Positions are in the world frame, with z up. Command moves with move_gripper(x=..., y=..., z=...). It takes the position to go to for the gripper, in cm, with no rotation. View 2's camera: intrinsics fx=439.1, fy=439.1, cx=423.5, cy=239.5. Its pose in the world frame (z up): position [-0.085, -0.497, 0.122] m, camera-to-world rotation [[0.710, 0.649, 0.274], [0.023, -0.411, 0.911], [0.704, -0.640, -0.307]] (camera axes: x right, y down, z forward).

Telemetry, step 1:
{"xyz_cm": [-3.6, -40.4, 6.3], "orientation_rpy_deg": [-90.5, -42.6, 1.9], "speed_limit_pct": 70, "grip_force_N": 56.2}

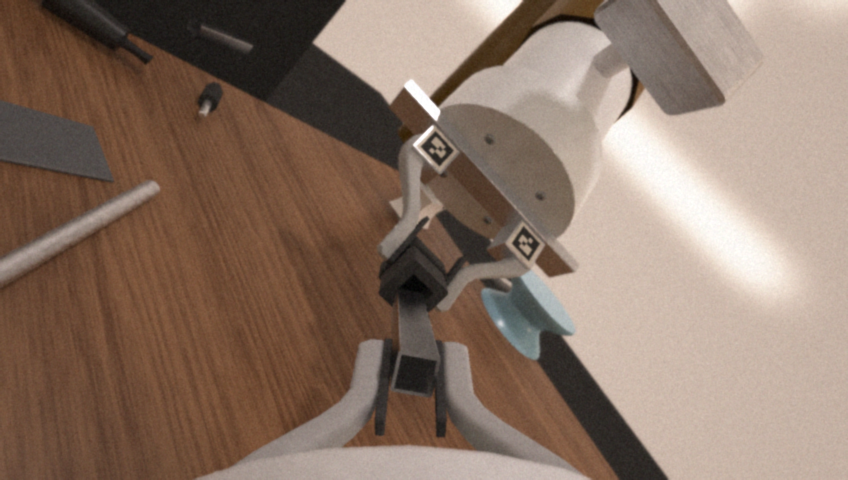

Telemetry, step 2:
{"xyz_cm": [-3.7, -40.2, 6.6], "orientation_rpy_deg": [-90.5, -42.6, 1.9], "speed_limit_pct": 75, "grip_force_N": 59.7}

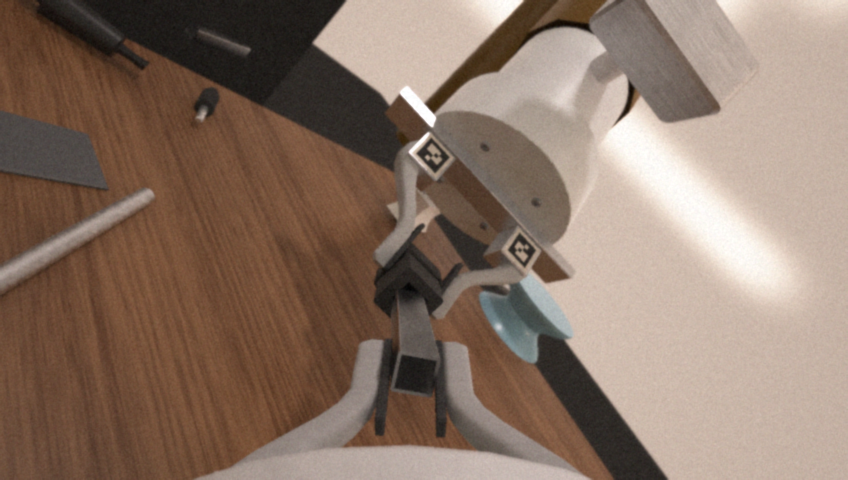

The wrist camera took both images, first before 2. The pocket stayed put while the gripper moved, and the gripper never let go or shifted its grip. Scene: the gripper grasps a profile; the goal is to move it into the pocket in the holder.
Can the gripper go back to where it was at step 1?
move_gripper(x=-3.6, y=-40.4, z=6.3)
